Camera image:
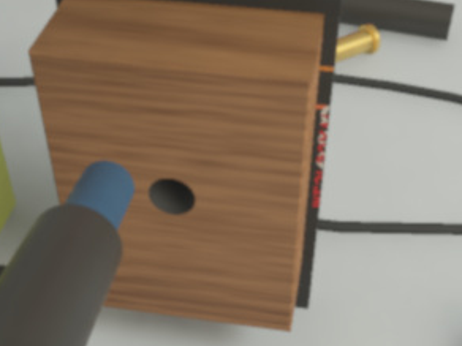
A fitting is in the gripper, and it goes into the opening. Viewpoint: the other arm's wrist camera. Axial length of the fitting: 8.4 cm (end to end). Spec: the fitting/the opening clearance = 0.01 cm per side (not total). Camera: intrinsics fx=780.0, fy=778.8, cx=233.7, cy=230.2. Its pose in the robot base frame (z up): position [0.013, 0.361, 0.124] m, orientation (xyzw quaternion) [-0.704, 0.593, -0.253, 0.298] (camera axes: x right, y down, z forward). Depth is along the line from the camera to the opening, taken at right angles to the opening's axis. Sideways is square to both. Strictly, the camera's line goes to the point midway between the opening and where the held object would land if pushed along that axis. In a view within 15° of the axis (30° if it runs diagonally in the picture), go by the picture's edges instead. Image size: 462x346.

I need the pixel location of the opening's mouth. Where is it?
(171, 196)

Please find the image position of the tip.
(108, 184)

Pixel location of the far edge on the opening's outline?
(165, 212)

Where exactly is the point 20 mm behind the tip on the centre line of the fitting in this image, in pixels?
(76, 245)

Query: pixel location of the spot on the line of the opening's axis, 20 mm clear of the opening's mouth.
(146, 268)

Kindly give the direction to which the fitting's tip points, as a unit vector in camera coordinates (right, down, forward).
[0.10, -0.51, 0.86]

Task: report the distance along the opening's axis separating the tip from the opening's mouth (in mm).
16

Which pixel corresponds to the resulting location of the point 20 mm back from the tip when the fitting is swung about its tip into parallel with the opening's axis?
(71, 267)

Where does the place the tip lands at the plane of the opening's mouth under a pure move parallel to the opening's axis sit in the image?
(132, 129)

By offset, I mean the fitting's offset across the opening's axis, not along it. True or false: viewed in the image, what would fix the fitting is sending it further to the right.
True

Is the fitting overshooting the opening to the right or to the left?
left

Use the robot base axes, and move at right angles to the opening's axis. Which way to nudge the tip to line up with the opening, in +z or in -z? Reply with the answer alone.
-z

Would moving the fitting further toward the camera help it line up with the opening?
No

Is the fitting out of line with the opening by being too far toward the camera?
Yes

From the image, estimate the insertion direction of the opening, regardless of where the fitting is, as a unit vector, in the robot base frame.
[1.00, 0.00, 0.00]

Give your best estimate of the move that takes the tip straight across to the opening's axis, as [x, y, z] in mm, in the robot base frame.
[0.0, -6.7, -15.8]

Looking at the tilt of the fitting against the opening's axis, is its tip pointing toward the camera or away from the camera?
Away

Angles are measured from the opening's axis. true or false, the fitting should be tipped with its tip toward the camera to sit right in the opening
true

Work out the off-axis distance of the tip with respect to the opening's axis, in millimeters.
17

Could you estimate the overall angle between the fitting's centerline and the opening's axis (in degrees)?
14
